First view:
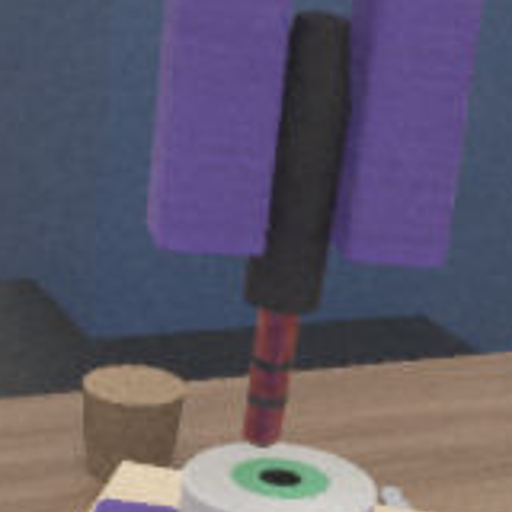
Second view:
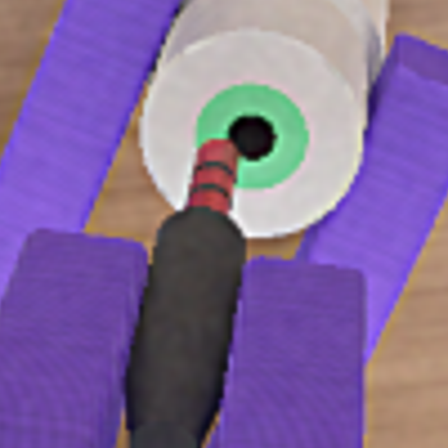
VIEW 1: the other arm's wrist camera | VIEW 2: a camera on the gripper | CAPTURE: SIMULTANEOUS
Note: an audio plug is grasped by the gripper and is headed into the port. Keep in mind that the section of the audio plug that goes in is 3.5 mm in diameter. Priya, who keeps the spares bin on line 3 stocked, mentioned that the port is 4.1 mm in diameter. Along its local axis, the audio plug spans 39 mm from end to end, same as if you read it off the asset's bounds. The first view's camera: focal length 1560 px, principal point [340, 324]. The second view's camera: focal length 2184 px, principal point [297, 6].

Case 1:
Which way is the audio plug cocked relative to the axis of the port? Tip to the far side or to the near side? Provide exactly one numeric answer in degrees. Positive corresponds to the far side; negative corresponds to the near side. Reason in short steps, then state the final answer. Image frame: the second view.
If it were straight, the audio plug would be seen about 22° from end-on
It's seen about 29° from end-on
Its tail end leans 29 - 22 = 7° to the far side, so its tip points to the near side
Answer: -7

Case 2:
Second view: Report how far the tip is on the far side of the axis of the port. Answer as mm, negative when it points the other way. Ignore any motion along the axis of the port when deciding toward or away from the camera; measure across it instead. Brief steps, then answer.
The second view: tip at [218, 155], port at [251, 137]
The first view: tip at [260, 441], port at [280, 478]
Let g be the gap along the axis, d the offset away from the second view's camera, and s the offset to the right in the second view
s ≈ -2.3 mm
In the second view it looks 1.9 mm out along the axis: 0.37 g + 0.93 d + 0.02 s = 1.9
In the first view it looks 3.1 mm out along the axis: 0.92 g - 0.39 d + 0.06 s = 3.1
Solving: g = 3.8 mm, d = 0.6 mm
Answer: 0.6
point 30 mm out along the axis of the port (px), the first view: [318, 155]
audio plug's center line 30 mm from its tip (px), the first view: [307, 121]
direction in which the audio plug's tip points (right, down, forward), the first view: [-0.15, 0.91, 0.39]
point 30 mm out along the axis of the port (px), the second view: [220, 300]
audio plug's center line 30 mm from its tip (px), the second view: [177, 371]
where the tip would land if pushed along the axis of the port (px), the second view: [222, 137]
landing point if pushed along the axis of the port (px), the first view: [256, 479]
